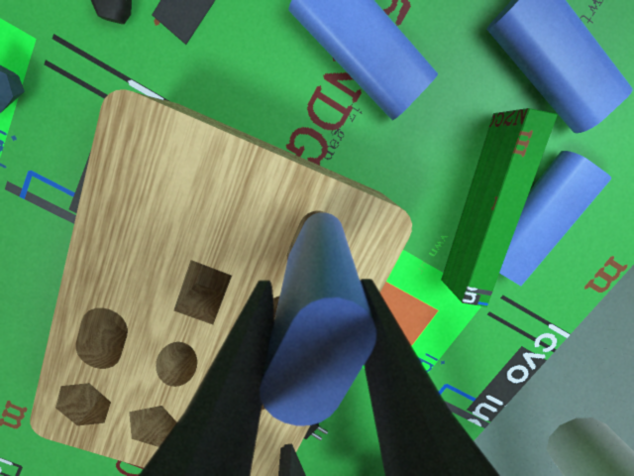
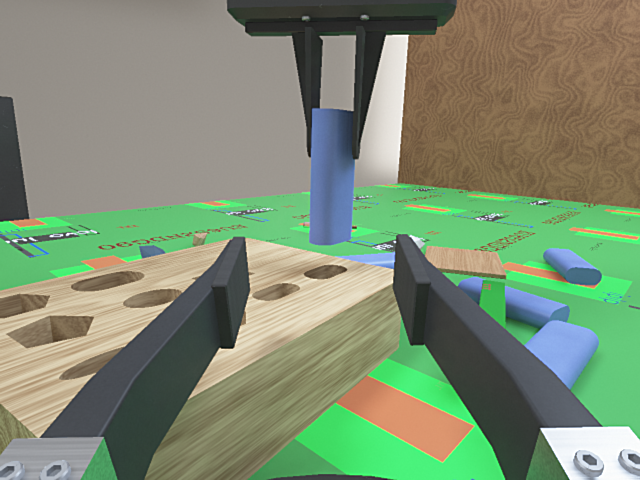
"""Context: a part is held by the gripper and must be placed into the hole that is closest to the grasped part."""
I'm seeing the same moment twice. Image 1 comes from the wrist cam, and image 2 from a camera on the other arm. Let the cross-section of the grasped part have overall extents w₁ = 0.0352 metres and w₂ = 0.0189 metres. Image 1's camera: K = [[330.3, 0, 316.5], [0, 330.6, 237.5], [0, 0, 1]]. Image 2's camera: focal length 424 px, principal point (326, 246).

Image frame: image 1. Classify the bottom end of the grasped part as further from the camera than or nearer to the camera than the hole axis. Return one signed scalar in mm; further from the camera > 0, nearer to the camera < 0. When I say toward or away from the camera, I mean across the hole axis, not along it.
-4.6

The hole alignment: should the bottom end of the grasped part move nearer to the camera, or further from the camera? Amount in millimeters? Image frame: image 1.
4.6 mm further

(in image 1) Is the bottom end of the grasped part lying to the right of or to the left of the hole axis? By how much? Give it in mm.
1.5 mm right

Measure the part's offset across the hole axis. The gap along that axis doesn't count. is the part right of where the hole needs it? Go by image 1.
yes

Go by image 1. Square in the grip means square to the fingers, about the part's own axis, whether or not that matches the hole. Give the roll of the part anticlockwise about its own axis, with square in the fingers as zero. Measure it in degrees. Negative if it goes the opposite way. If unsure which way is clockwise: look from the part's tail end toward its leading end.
-26

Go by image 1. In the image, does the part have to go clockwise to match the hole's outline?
No.

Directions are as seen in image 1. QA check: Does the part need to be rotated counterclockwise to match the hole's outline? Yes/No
Yes
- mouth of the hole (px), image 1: (312, 243)
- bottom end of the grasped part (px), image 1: (315, 247)
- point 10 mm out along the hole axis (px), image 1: (311, 249)
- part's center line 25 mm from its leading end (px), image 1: (315, 267)
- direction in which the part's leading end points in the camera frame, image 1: [-0.01, -0.29, 0.96]
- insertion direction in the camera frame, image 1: [-0.01, -0.29, 0.96]
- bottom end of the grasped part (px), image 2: (330, 240)
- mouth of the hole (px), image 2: (326, 271)
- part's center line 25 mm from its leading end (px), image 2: (331, 203)
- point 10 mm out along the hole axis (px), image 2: (326, 257)
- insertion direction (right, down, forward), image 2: [-0.03, 0.97, 0.24]
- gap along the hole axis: 21.1 mm
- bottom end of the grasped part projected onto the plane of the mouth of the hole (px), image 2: (329, 269)
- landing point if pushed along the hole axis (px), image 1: (314, 235)

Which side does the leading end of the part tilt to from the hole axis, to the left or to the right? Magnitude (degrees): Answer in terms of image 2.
0°

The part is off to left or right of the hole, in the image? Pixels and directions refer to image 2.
Right
